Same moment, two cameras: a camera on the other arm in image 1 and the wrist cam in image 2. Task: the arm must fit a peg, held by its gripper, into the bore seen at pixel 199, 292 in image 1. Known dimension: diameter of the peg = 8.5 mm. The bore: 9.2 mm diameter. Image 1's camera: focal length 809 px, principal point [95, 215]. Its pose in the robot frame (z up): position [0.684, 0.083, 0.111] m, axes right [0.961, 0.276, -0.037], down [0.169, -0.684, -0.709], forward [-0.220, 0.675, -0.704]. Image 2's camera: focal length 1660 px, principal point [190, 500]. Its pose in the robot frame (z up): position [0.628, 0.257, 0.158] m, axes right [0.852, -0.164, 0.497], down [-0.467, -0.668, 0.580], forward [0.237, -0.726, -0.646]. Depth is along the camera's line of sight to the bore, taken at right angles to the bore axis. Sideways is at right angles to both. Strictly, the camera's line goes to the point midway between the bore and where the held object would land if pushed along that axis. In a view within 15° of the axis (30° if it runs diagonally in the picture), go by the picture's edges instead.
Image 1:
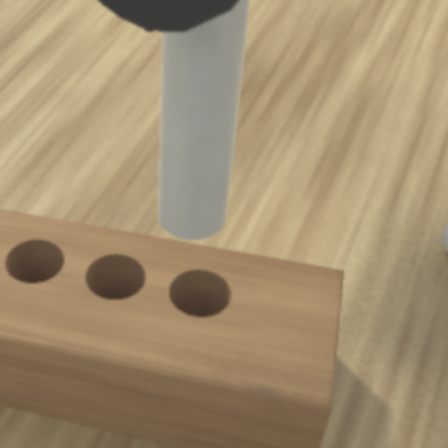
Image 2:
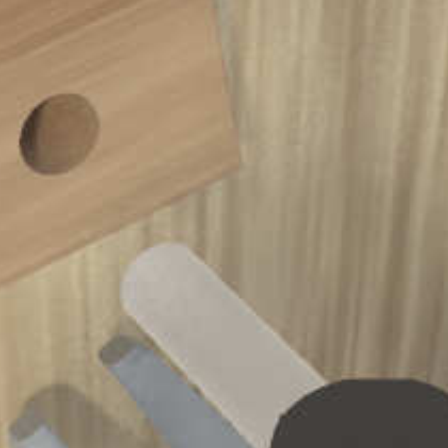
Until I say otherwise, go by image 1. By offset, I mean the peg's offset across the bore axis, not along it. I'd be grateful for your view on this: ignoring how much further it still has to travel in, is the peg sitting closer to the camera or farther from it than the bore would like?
closer

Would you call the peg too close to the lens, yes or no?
Yes

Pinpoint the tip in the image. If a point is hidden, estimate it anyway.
[191, 215]

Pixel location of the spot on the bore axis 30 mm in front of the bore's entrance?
[213, 133]

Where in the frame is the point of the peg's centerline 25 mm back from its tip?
[203, 42]

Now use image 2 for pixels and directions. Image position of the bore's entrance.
[59, 134]

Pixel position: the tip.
[159, 281]

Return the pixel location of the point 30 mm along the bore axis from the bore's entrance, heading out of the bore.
[206, 278]

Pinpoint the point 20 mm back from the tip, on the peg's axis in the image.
[267, 392]

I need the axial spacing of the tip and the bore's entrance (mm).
21.1 mm

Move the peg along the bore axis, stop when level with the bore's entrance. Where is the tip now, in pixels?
[61, 182]

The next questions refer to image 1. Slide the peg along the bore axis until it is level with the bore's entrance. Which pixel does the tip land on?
[184, 319]
